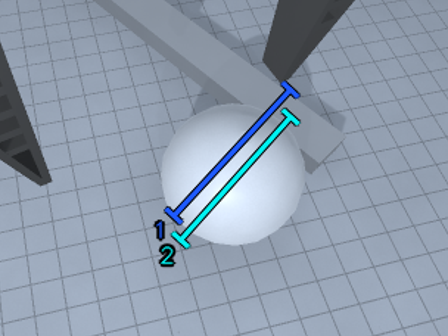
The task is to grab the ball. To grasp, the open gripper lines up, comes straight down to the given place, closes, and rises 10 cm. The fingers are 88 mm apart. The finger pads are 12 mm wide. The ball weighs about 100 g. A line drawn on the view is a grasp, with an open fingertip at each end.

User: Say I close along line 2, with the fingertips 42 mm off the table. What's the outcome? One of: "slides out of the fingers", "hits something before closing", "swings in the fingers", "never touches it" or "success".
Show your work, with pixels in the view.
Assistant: Open fingertips: (180, 240) and (290, 116)
Way in: clear.
The fingers overlap it by 27 mm from their tips.
Width at the pads: 65 mm
Once gripped, the pads press on it about 10° from head-on.
Weight: about 100 g
Center of mass: (230, 175), 4 mm horizontally from the middle of where it's gripped
The pads can hold that.
Answer: success
